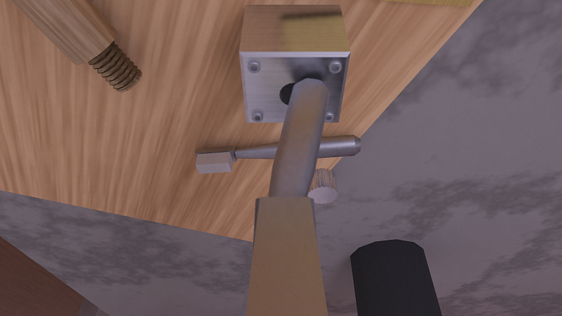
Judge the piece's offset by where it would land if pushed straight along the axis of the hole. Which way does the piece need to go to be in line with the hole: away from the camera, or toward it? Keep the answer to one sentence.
It needs to go away from the camera.

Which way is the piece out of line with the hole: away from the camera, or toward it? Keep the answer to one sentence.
It is out of line toward the camera.

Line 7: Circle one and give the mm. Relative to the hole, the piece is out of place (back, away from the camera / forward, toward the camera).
Forward, toward the camera, 6.4 mm

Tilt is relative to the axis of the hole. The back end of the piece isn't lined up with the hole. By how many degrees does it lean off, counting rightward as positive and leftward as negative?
-14°

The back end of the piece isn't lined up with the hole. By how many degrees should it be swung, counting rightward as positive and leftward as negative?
+14°

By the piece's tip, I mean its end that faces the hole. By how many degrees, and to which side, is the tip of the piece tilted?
14° to the right

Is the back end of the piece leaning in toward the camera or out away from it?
away

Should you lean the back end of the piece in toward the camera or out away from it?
toward

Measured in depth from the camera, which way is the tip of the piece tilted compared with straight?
Toward the camera

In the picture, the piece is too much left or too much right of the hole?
Too much right

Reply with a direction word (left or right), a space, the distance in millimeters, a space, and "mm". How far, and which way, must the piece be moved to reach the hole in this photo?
left 5.6 mm

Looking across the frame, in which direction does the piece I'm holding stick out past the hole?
To the right.
